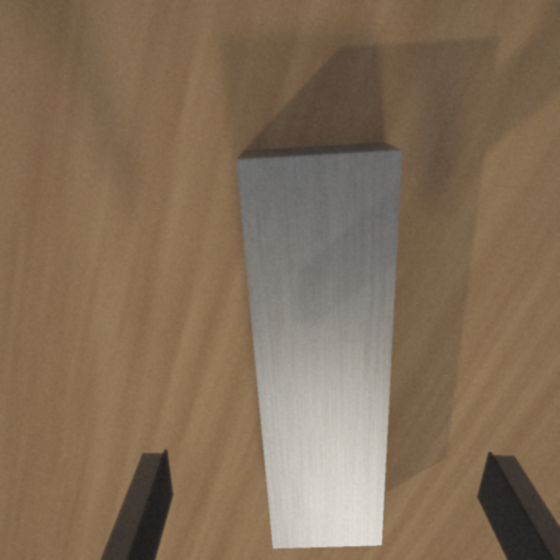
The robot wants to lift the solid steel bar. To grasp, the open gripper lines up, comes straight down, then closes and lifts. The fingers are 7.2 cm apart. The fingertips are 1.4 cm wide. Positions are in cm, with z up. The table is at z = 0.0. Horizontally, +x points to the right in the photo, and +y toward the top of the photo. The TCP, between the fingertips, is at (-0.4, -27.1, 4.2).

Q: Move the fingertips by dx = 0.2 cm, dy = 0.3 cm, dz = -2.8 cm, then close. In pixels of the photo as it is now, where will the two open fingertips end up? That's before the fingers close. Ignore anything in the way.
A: (199, 386) and (450, 387)

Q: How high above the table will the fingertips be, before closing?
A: 1.4 cm

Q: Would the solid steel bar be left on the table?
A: No
